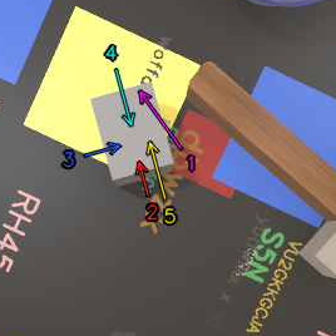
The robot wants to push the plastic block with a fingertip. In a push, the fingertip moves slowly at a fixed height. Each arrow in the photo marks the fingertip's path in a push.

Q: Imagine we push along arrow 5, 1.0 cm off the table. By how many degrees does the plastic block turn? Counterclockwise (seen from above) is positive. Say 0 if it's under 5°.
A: 19
